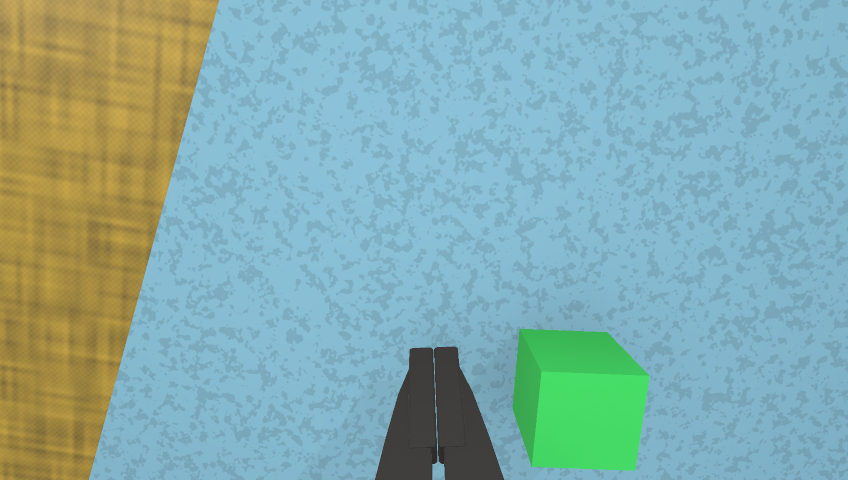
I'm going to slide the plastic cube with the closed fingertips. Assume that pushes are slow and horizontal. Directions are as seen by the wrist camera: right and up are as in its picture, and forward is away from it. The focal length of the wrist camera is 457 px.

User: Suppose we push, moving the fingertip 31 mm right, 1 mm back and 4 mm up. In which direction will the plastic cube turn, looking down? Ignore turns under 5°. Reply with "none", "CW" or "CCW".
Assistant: CW

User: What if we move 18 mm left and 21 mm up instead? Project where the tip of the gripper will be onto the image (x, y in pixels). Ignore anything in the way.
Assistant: (372, 285)
